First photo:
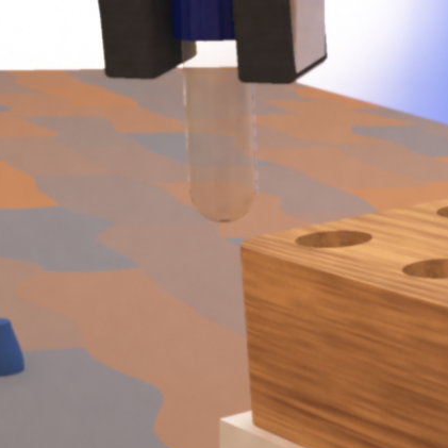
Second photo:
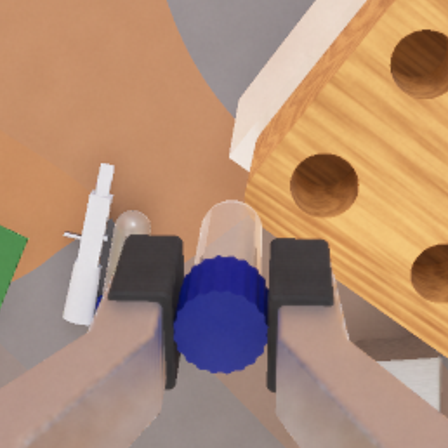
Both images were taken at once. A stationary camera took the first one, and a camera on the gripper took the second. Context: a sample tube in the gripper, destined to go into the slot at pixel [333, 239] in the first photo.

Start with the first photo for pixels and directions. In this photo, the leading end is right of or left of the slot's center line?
Left

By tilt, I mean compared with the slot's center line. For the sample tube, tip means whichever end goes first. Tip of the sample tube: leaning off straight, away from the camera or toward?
Away

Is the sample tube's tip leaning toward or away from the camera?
It's leaning away from the camera.

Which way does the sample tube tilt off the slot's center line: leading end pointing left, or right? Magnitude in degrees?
2 deg left

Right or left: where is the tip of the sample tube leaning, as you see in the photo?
left
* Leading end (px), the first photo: [224, 221]
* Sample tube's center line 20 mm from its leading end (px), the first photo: [219, 107]
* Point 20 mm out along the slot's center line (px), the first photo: [327, 125]
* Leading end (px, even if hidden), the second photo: [233, 219]
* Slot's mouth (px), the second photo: [324, 186]
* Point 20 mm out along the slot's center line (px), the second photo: [325, 223]
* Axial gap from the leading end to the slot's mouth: 4.1 mm
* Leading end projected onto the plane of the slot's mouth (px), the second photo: [234, 211]
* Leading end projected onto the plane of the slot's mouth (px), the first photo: [226, 244]

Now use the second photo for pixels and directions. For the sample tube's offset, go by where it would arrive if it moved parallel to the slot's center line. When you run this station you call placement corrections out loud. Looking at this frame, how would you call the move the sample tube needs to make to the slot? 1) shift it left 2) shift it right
2
